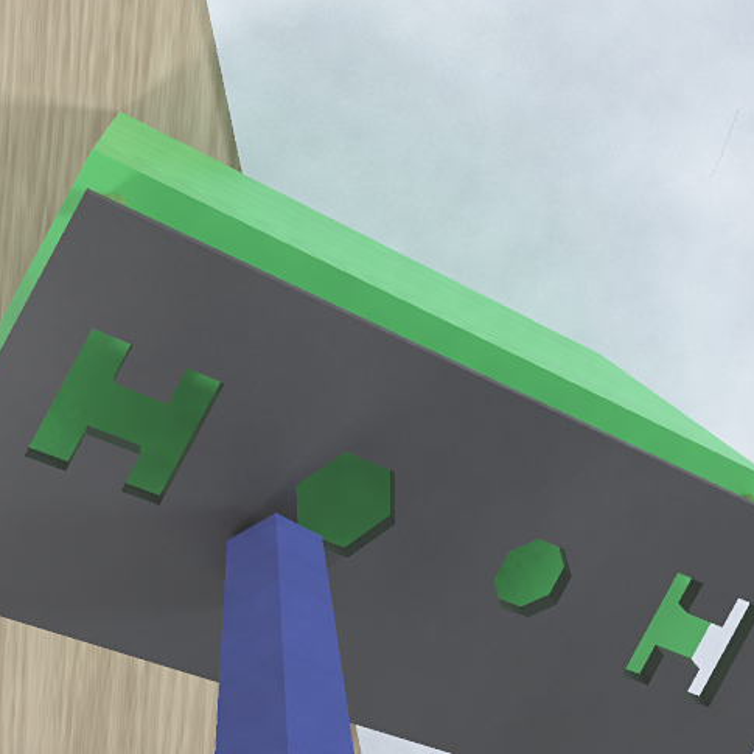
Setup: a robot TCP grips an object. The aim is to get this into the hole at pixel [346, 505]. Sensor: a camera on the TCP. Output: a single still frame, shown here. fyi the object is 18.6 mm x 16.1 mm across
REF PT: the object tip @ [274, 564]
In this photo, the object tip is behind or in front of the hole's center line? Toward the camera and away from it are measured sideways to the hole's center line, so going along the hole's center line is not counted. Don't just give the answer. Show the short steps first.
Tip at [274, 564], hole at [346, 505]
Gap along the axis ≈ 3.0 mm
Pushed straight in, it lands at [272, 554]
Its miss has a component of 20.7 px away from the viewer
Scale that way ≈ 5.09 px/mm
Offset = 20.7 / 5.09 = 4.1 mm
Final answer: Behind
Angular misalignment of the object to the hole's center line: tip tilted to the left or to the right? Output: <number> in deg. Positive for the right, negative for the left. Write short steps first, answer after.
Tip at [274, 564]
30 mm back along its center line: [279, 677]
If it were straight, that would be at [298, 681]
The difference has a component of 17.5 px to the left
At about 7.45 px/mm, that's 17.5 / 7.45 = 2.3 mm
Its rear end leans asin(2.3 / 30) = 4° that way, so its tip points to the right
Final answer: 4
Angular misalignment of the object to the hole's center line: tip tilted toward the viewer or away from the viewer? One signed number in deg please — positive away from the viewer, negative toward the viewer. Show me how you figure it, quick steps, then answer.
If it were straight, the object would be seen about 32° from end-on
It's seen about 29° from end-on
Its rear end leans 32 - 29 = 3° toward the viewer, so its tip points away from the viewer
Final answer: 3
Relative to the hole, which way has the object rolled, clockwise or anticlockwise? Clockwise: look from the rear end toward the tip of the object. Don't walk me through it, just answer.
Clockwise
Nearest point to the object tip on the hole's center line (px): [349, 513]
